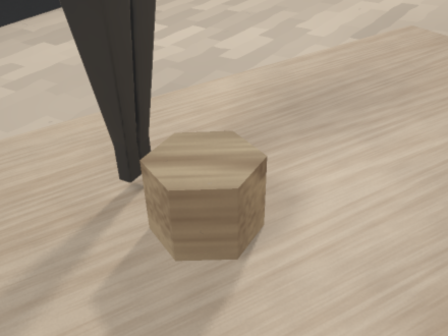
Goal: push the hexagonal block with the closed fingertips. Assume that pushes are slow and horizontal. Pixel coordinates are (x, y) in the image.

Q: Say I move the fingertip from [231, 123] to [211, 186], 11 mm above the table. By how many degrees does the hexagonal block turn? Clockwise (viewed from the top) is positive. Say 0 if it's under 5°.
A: 0
